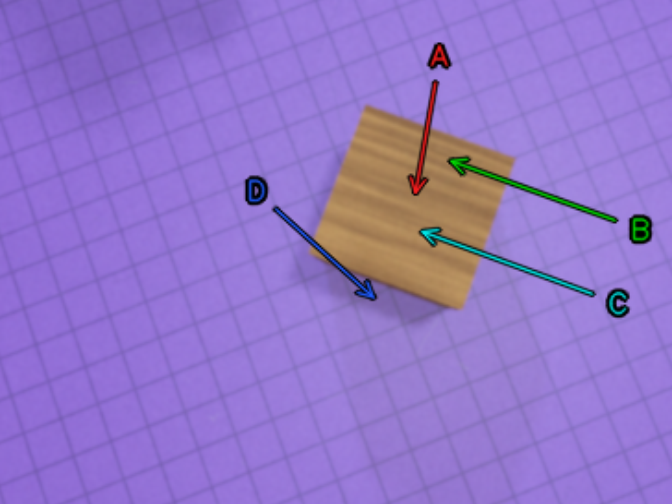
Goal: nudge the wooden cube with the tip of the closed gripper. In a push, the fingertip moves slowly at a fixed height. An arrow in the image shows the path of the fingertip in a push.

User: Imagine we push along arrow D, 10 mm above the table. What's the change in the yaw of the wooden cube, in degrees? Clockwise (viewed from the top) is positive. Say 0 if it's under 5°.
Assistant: -42
